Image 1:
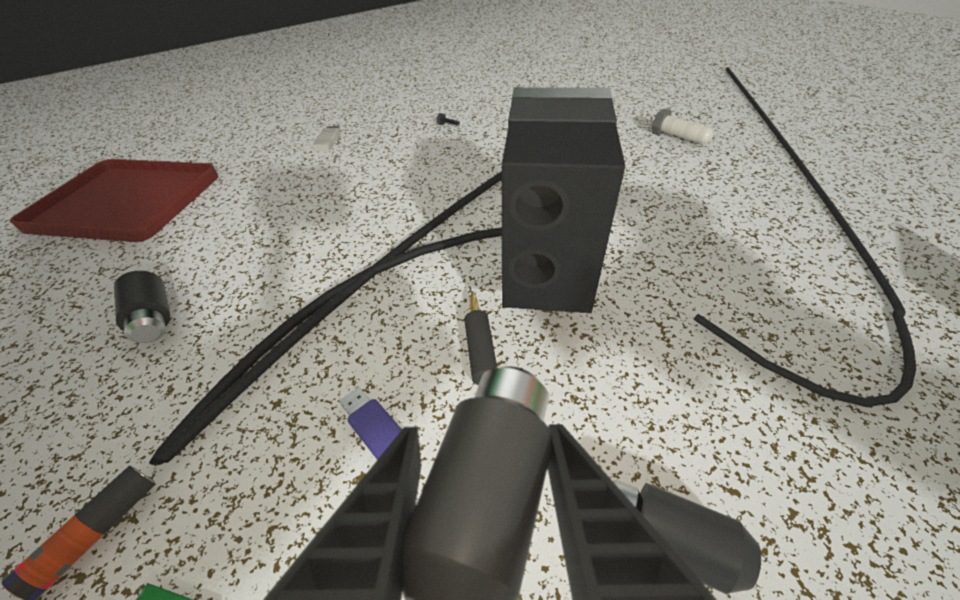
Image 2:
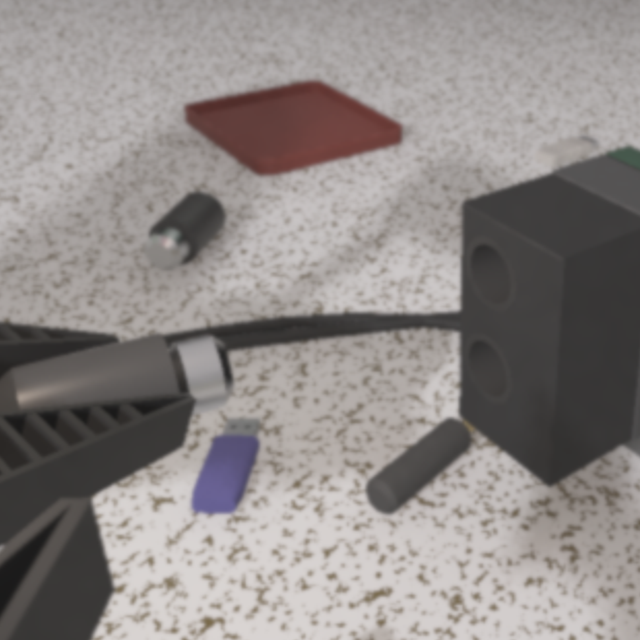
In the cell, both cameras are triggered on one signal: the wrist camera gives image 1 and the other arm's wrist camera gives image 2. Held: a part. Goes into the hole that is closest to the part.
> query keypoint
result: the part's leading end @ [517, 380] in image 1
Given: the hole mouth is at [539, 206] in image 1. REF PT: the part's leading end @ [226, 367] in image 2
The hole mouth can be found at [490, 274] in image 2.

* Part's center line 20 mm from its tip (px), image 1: [496, 448]
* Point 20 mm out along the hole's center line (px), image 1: [537, 236]
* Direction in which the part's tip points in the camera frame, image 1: [0.31, -0.70, 0.64]
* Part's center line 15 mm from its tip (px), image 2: [166, 383]
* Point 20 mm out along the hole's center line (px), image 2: [438, 294]
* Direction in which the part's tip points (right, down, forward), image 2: [0.86, -0.19, 0.47]
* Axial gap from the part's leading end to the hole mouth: 85 mm
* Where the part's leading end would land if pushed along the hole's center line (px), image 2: [483, 269]
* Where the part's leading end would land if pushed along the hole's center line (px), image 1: [530, 205]
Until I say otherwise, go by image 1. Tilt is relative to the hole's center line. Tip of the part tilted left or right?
Right
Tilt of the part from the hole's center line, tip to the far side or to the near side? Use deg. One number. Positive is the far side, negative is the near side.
0
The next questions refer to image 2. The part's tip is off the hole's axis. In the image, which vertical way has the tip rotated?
Down
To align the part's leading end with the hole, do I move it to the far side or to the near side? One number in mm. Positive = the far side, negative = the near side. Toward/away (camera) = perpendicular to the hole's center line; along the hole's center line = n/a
-3
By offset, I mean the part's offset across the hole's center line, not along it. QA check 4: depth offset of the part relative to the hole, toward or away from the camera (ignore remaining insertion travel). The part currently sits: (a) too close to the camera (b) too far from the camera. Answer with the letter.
b
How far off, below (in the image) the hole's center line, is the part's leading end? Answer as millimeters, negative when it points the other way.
-2
